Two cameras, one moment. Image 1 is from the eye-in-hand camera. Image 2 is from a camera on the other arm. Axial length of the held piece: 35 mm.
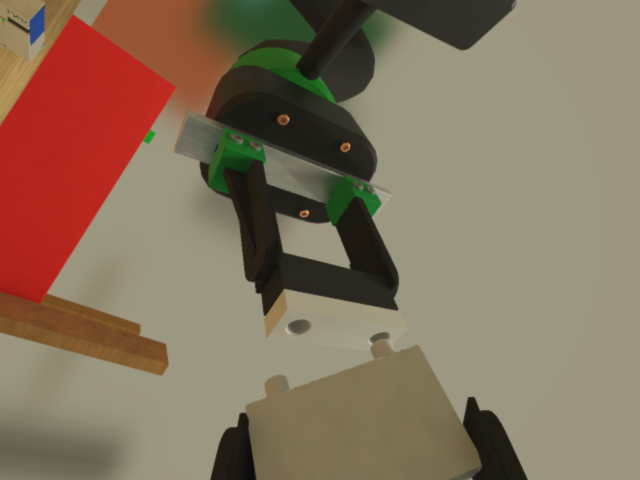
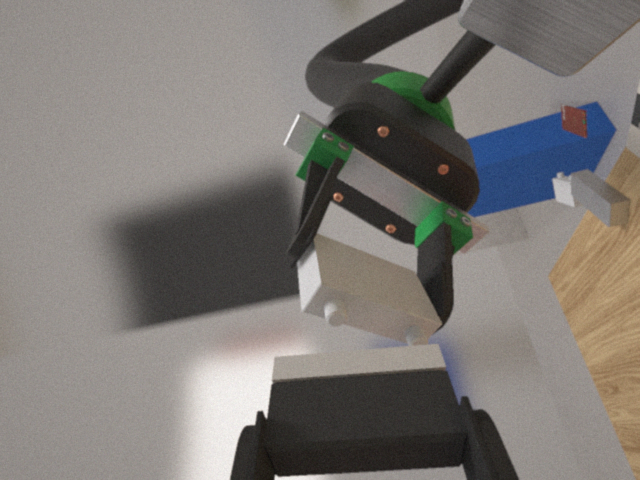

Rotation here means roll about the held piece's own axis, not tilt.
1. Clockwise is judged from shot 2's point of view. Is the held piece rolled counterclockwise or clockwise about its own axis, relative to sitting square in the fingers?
counterclockwise

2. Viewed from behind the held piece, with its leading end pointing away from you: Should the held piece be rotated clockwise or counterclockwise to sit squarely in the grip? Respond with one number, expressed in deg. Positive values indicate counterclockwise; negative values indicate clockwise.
2
